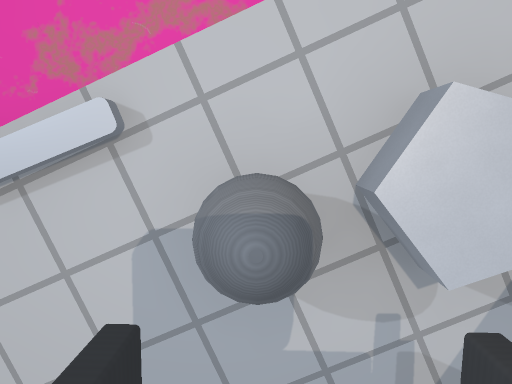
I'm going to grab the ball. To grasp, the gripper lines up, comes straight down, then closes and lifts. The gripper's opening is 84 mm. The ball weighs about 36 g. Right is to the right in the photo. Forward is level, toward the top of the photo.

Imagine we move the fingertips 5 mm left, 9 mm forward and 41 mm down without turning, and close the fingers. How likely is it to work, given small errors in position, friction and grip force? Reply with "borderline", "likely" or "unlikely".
likely

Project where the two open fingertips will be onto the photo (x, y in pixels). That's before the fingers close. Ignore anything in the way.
(162, 275) and (389, 280)

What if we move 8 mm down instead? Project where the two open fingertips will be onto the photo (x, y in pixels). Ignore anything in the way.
(150, 345) and (446, 352)

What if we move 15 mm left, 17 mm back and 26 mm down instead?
(125, 362) and (372, 369)
